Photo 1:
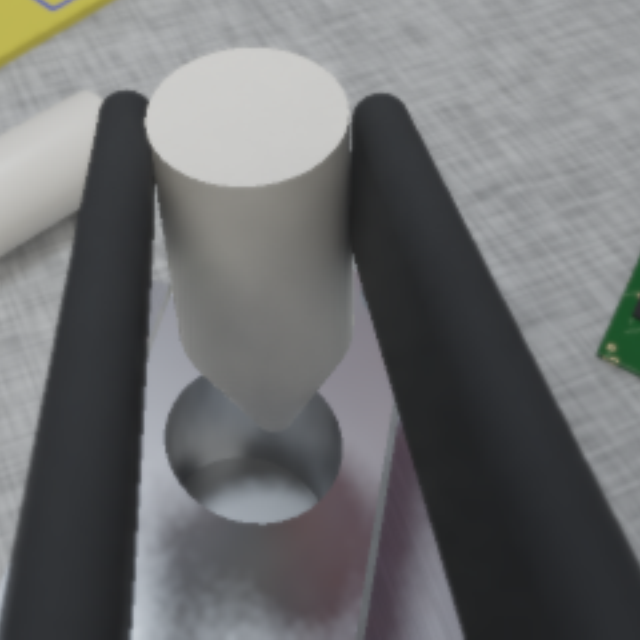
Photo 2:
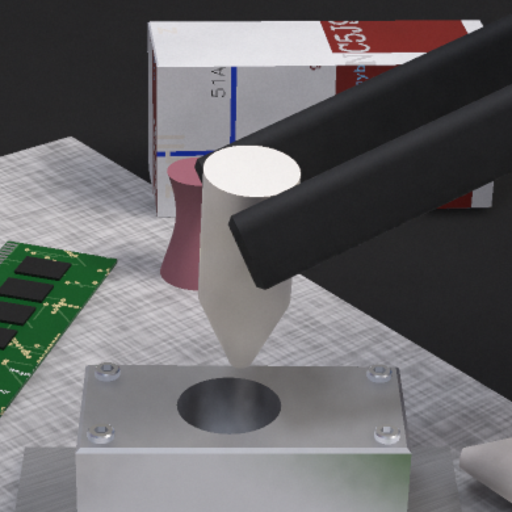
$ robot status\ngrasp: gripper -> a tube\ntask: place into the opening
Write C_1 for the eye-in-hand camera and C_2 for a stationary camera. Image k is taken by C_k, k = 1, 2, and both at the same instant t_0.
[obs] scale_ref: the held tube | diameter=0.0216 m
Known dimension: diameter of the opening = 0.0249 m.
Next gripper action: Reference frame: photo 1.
Swing the tube's rear end 6° right, pivoting on its lower end. Move the tube 2.5 mm left and 2.9 mm to the far side. Then push it straight in.
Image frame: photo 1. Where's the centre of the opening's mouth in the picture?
[253, 438]
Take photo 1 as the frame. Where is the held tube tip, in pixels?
[273, 413]
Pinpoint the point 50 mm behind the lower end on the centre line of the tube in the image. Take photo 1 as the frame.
[248, 140]
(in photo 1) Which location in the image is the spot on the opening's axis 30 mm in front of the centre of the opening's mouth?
[262, 299]
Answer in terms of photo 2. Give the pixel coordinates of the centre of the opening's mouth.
[229, 405]
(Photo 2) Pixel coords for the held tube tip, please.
[240, 361]
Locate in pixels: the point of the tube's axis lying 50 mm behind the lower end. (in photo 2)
[251, 185]
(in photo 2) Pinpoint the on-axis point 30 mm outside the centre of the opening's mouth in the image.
[231, 297]
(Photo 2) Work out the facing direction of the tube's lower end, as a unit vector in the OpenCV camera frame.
[-0.14, 0.81, 0.58]
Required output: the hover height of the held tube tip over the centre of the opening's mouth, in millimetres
10.6 mm
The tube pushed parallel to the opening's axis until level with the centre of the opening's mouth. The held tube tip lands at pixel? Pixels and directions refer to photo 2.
[239, 398]
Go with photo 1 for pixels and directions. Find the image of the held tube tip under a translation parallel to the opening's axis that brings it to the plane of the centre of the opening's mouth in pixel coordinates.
[269, 459]
